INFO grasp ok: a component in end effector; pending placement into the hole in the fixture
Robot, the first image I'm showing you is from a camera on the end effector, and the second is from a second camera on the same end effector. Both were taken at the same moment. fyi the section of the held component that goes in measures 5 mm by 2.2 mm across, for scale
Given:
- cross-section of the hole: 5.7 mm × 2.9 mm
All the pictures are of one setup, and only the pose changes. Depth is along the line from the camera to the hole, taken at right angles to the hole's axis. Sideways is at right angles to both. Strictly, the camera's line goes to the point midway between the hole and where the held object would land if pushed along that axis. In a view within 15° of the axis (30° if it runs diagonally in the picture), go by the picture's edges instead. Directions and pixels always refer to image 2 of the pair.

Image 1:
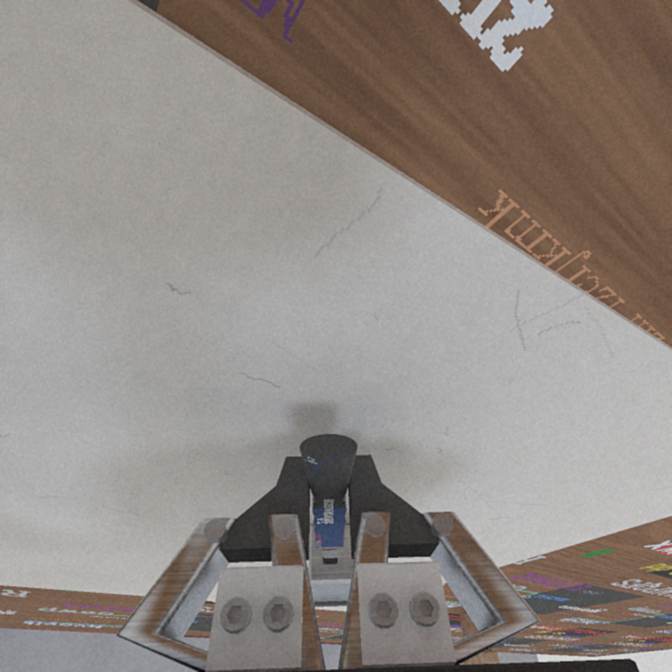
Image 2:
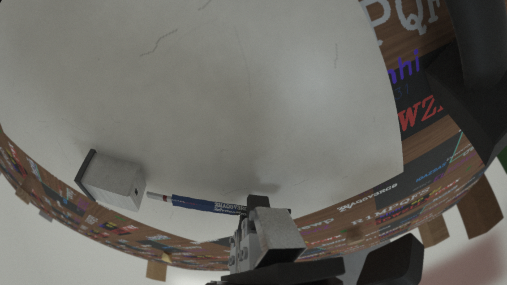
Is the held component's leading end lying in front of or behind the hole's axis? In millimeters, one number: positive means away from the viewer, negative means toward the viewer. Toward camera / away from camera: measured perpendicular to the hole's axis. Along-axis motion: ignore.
0.0
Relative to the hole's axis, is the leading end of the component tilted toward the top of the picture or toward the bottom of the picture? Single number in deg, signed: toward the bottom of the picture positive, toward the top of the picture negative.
0
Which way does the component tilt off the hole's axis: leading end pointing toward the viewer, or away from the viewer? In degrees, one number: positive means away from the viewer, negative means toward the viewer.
0
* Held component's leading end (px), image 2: (147, 194)
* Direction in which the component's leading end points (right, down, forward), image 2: [-0.95, -0.18, -0.24]

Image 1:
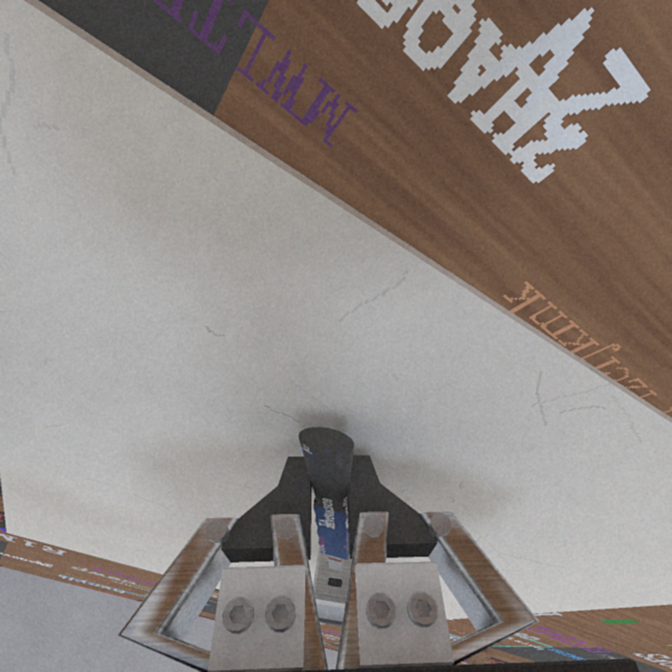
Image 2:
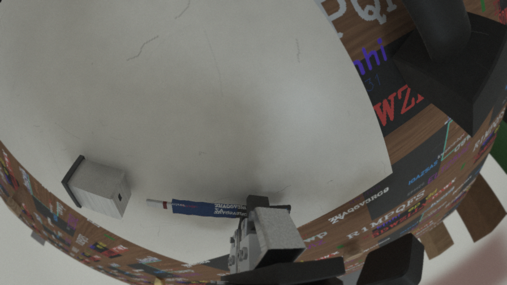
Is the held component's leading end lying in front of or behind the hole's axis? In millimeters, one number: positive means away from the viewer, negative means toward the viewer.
0.8
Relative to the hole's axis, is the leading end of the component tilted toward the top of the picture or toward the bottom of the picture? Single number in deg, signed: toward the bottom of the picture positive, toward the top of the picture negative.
4
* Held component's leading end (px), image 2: (147, 202)
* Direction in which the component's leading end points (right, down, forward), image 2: [-0.96, -0.12, -0.26]

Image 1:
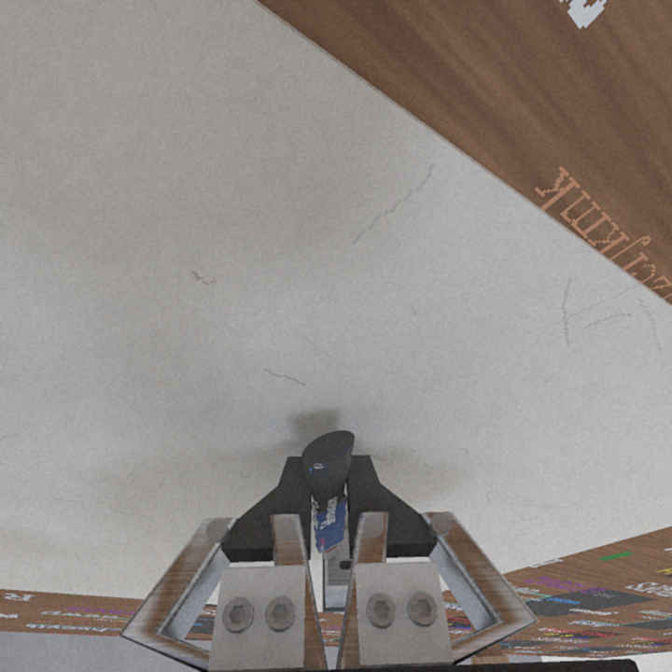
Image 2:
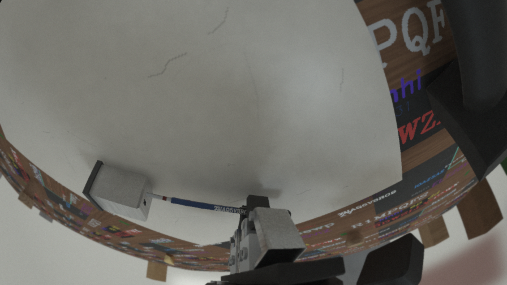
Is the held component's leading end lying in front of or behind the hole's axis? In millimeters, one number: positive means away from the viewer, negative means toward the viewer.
-4.8
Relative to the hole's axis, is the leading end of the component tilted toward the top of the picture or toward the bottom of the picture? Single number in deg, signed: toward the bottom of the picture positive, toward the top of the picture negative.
0
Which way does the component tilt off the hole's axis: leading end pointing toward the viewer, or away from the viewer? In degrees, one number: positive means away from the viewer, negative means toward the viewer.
0
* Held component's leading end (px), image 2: (147, 194)
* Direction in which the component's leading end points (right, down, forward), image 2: [-0.95, -0.18, -0.24]

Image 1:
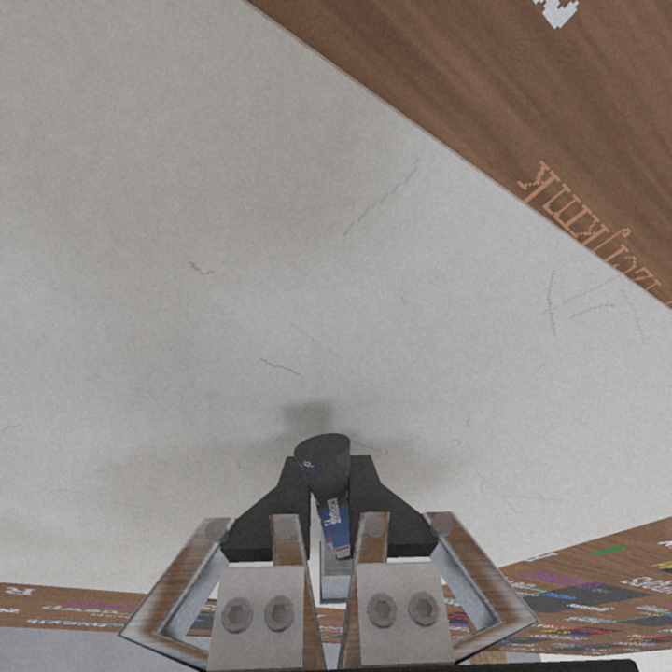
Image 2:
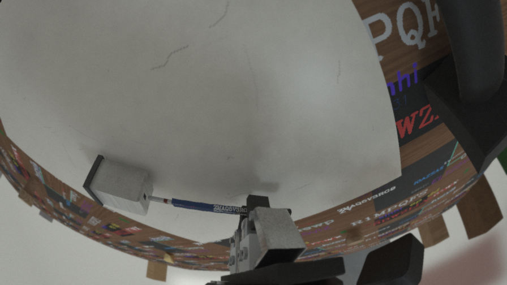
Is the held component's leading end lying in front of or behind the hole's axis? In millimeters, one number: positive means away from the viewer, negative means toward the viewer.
-0.2
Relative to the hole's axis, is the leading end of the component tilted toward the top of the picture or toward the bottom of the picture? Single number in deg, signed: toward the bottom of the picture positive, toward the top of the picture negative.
2
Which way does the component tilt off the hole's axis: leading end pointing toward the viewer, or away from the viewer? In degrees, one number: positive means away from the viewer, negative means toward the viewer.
4
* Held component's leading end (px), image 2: (149, 197)
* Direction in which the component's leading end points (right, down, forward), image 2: [-0.97, -0.14, -0.19]

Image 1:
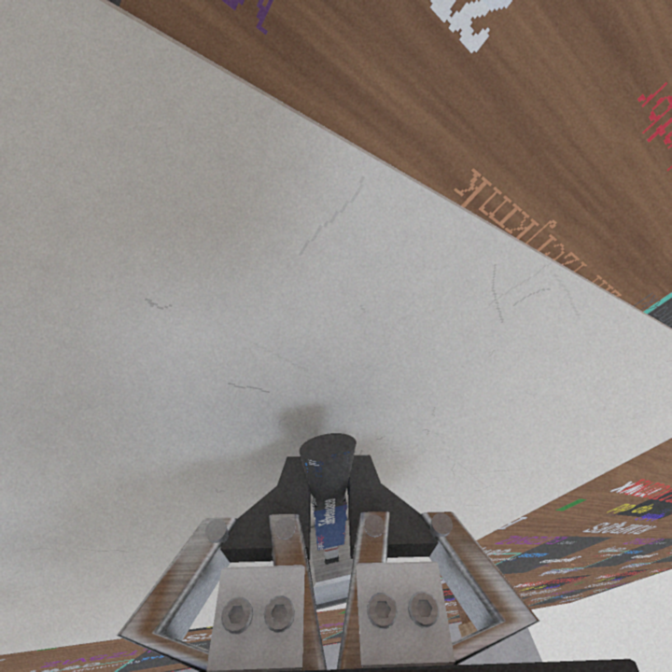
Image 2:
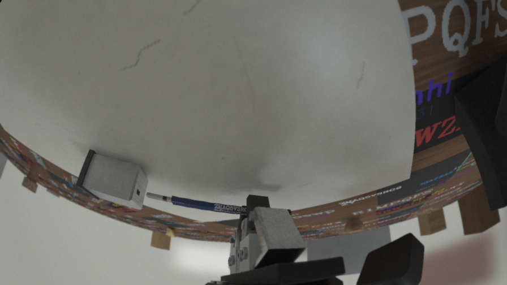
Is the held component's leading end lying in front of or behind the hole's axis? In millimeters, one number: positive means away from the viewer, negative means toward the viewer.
-0.2
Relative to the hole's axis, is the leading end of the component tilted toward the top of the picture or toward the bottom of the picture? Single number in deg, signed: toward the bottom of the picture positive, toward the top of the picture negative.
0
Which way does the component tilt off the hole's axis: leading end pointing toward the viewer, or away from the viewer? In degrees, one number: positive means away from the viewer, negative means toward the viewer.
0
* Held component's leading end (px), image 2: (147, 194)
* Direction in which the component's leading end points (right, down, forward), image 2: [-0.95, -0.18, -0.24]

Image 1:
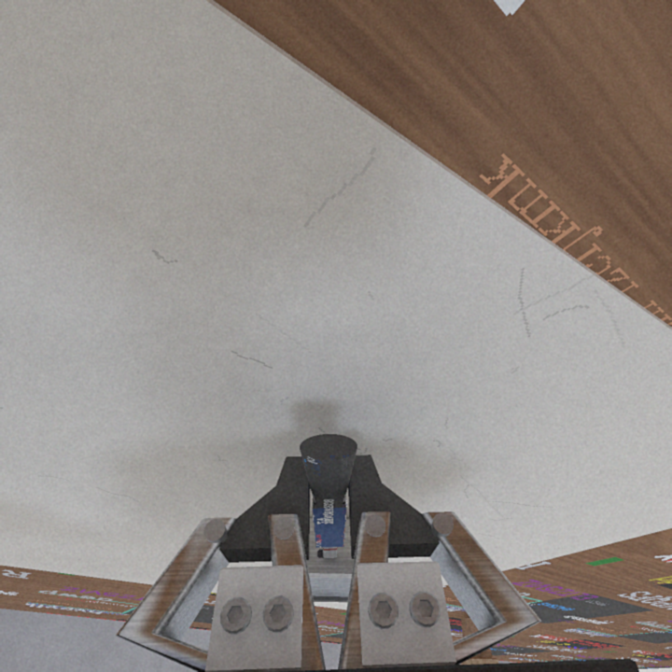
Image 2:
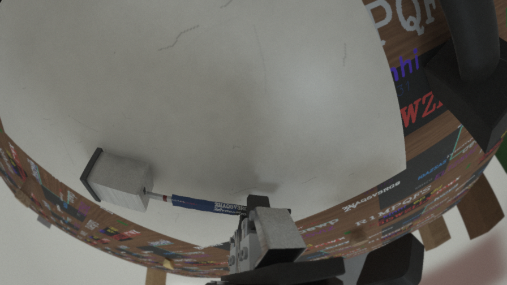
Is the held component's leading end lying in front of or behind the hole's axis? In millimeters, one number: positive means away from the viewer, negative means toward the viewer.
1.5
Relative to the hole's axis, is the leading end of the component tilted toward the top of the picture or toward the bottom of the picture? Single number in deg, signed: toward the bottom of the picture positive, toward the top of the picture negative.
0
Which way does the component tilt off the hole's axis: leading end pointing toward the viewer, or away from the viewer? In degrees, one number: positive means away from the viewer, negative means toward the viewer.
0
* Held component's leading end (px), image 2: (147, 194)
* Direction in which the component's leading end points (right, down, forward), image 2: [-0.95, -0.18, -0.24]
